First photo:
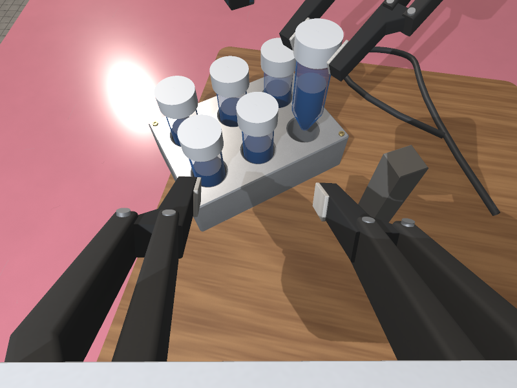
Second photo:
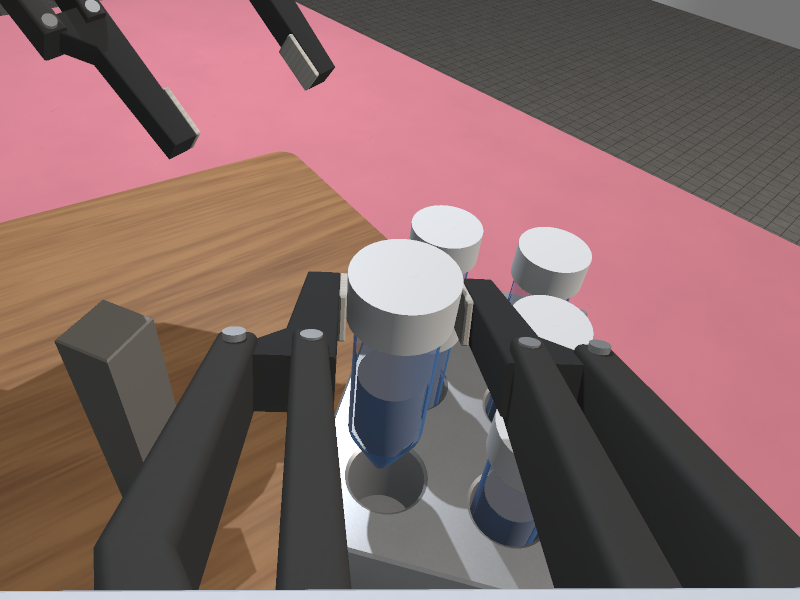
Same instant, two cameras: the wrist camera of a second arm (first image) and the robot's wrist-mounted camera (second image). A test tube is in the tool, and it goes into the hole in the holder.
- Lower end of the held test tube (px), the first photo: (304, 127)
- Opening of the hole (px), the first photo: (303, 128)
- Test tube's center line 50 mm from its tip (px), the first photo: (311, 82)
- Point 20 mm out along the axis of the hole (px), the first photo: (306, 112)
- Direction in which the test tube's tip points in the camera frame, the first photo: [0.01, 0.50, 0.87]
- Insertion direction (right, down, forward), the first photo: [0.01, 0.50, 0.87]
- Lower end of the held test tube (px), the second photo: (380, 460)
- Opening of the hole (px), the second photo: (386, 475)
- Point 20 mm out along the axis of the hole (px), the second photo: (391, 444)
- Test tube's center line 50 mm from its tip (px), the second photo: (392, 372)
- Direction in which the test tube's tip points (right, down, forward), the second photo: [-0.10, 0.73, 0.68]
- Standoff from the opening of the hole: 5.4 mm
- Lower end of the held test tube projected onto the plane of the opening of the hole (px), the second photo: (379, 468)
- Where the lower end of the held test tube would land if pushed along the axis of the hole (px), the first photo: (303, 132)
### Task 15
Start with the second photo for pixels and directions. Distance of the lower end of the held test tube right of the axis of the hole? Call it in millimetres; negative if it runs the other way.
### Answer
-2.9
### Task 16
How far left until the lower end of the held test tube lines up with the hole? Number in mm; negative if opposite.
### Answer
-2.9
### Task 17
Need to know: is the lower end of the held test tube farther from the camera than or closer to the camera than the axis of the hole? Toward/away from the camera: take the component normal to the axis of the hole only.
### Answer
Farther
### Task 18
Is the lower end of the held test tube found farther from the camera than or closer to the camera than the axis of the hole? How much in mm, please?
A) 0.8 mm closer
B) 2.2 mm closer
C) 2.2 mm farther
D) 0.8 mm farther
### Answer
C
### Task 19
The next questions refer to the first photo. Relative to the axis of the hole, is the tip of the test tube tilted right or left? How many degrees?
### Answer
0°
